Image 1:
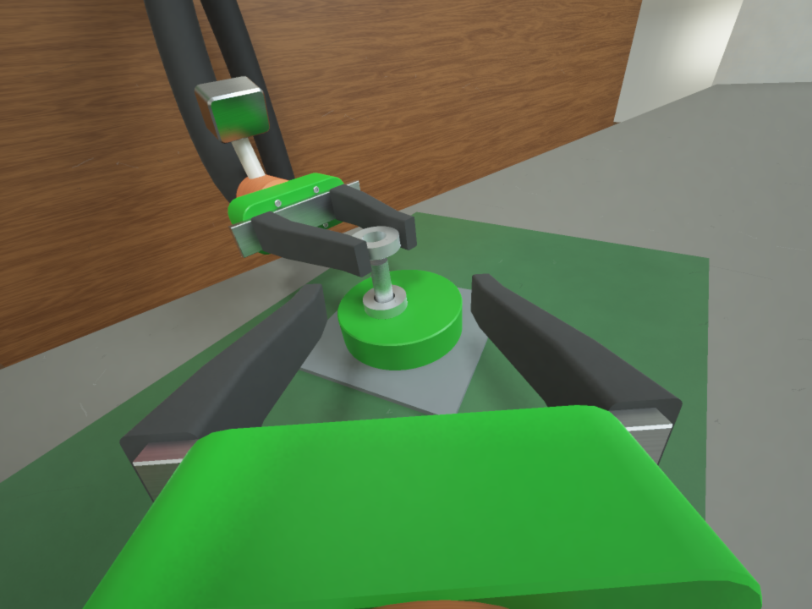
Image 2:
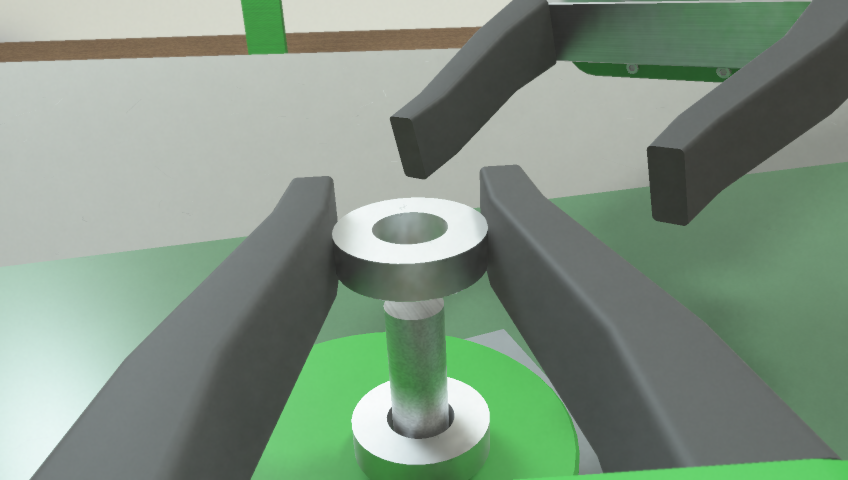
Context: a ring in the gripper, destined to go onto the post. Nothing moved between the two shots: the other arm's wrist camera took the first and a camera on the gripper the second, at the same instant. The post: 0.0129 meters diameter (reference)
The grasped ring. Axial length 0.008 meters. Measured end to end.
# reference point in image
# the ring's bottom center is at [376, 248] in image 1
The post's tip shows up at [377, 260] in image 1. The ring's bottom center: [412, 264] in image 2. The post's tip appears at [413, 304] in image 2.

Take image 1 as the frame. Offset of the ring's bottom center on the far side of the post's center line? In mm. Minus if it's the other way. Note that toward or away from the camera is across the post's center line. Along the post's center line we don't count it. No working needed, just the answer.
-1
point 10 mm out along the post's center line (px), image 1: [375, 247]
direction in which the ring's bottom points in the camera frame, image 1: [0.11, 0.80, 0.60]
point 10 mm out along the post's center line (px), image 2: [411, 262]
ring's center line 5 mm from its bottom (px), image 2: [410, 242]
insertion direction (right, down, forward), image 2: [0.04, 0.91, 0.42]
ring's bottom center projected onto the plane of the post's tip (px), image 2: [414, 302]
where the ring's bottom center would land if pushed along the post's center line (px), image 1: [378, 260]
